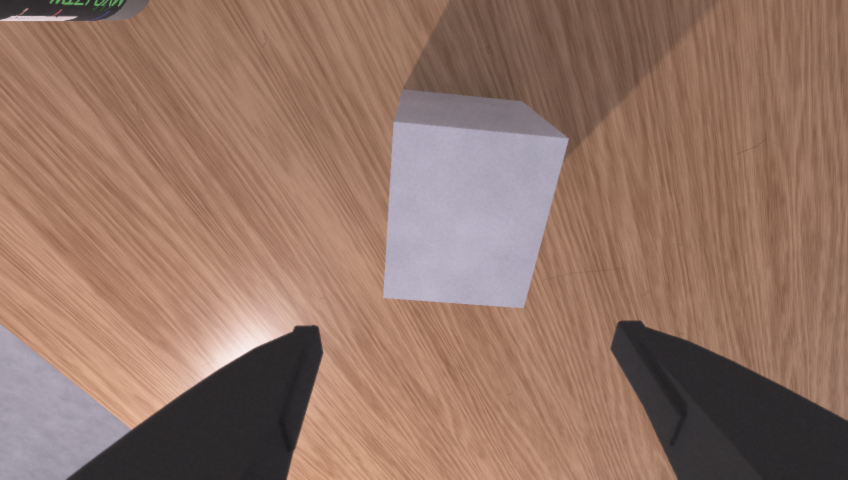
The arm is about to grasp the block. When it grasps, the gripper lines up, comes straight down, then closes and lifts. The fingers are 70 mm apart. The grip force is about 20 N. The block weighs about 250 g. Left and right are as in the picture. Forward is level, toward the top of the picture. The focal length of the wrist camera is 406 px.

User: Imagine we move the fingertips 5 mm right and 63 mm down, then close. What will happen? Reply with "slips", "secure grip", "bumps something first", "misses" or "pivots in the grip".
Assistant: secure grip

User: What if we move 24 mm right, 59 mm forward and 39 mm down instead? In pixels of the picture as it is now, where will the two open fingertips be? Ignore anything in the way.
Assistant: (420, 55) and (696, 51)

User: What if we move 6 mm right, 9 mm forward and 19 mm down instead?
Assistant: (355, 265) and (614, 261)

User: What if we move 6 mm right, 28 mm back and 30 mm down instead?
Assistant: (366, 342) and (574, 339)

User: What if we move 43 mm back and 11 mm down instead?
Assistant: (345, 418) and (567, 415)

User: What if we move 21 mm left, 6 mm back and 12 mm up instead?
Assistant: (217, 399) and (534, 394)

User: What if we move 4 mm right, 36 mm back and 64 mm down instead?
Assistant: (374, 298) and (540, 295)
